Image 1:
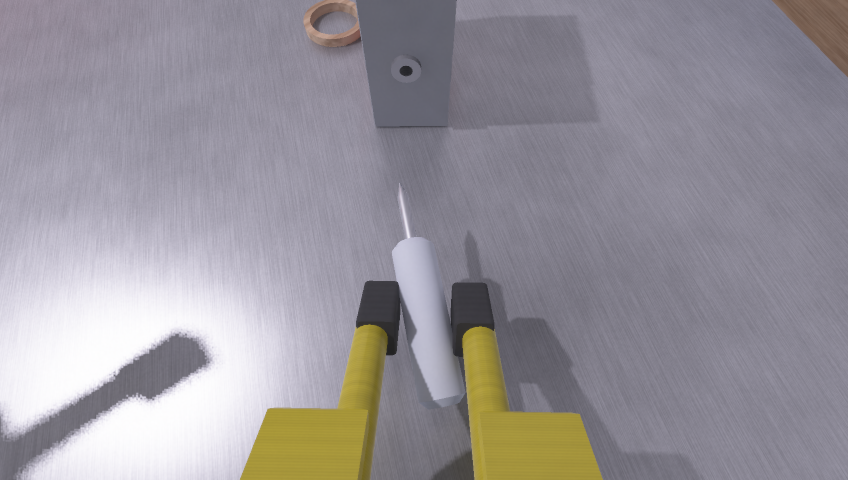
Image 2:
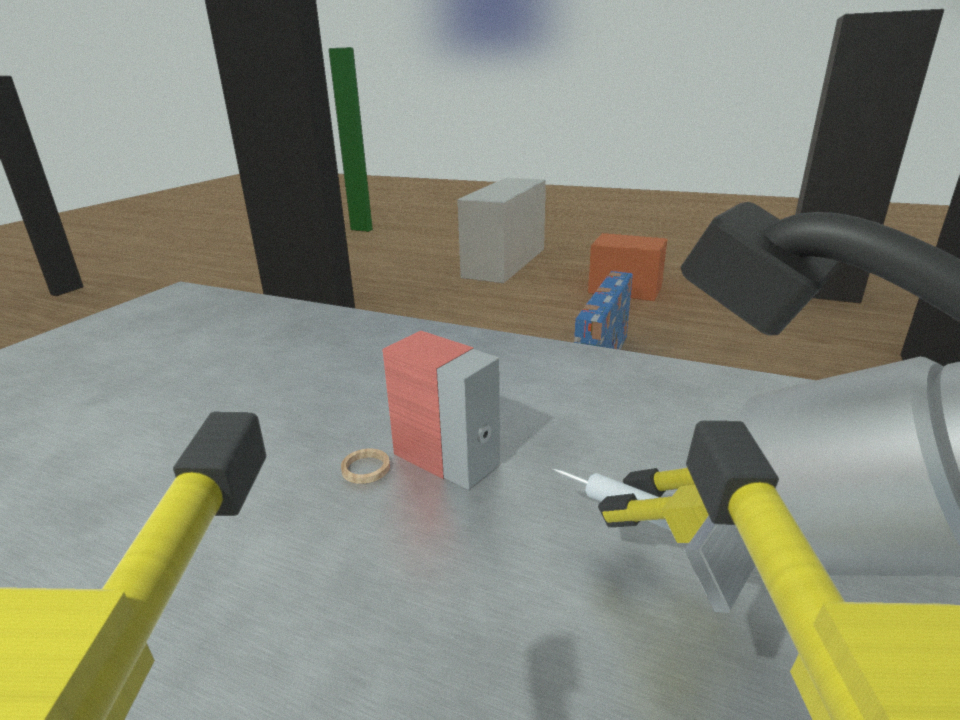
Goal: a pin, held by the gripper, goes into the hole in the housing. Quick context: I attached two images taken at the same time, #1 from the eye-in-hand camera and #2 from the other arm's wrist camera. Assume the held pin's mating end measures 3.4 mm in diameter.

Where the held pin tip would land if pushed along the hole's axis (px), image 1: [401, 75]
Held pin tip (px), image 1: [400, 183]
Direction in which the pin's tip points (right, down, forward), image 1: [-0.19, -0.93, 0.32]
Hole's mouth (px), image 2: [485, 434]
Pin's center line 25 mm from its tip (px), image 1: [415, 262]

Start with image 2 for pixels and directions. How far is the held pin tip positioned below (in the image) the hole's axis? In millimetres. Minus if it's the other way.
3

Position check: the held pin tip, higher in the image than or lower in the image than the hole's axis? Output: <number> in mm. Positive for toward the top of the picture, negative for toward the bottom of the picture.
-3
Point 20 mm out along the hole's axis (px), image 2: [515, 447]
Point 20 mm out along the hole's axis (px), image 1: [405, 116]
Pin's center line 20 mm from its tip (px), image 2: [590, 484]
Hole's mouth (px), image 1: [406, 71]
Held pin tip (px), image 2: [552, 468]
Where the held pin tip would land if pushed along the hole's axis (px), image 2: [483, 439]

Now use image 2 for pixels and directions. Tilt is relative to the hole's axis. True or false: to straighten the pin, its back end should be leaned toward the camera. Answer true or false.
true

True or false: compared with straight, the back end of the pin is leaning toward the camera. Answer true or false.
false

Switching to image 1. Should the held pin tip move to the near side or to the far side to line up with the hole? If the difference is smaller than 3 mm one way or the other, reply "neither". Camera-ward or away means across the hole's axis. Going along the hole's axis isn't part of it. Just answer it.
neither

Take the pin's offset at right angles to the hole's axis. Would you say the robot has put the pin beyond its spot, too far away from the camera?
Yes
